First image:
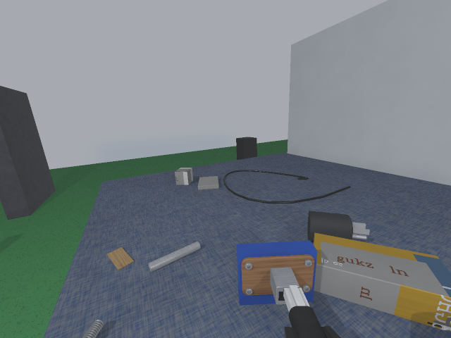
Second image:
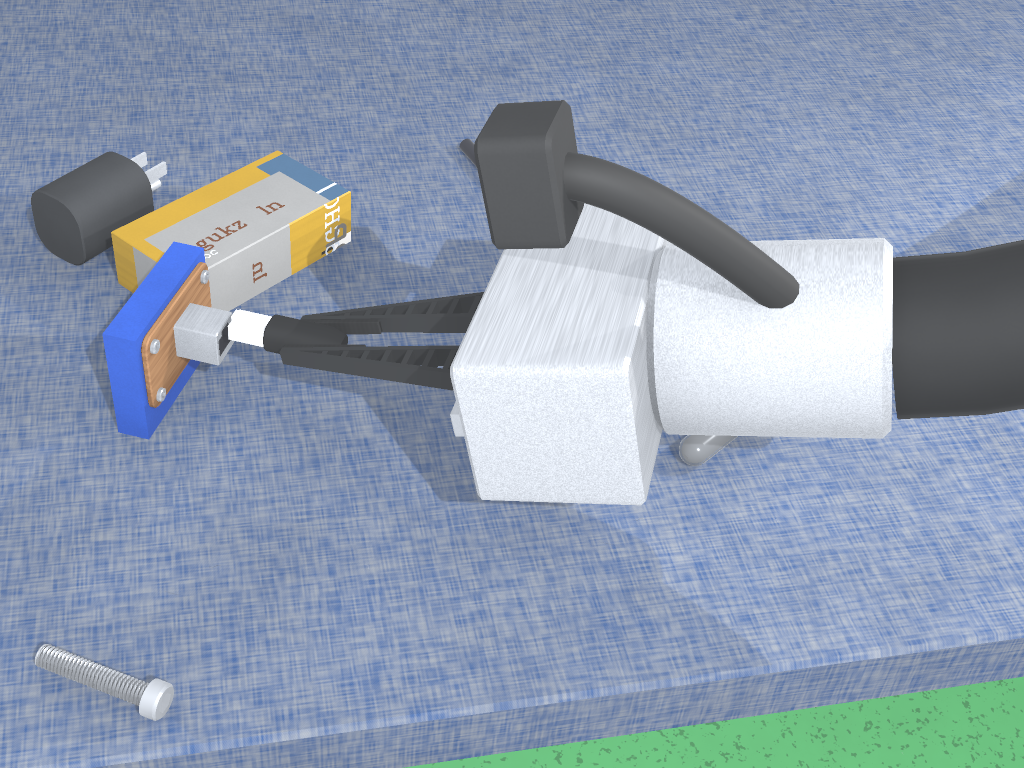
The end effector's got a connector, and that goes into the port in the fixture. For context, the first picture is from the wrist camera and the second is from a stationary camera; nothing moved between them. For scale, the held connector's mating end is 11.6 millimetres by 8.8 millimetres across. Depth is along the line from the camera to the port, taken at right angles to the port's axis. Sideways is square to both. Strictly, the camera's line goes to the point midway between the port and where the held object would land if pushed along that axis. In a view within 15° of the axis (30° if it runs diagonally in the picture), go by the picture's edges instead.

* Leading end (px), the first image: (292, 291)
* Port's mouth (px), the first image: (287, 295)
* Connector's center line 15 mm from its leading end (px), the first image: (300, 313)
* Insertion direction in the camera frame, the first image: [-0.01, -0.26, 0.97]
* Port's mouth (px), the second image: (225, 338)
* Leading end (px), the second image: (233, 324)
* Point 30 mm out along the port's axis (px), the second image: (297, 355)
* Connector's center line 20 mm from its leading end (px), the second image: (281, 335)
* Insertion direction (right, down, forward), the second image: [-0.97, -0.22, 0.12]
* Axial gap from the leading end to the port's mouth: 3.0 mm
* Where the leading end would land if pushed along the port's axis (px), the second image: (226, 322)
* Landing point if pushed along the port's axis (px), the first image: (290, 287)

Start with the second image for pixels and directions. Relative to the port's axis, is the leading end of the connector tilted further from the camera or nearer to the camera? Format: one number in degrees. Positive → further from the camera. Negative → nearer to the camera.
0

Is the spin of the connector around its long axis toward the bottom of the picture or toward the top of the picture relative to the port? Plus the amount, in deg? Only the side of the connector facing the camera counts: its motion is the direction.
3 degrees up

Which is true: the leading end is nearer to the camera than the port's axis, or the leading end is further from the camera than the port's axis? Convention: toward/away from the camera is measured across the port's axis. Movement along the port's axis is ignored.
Nearer
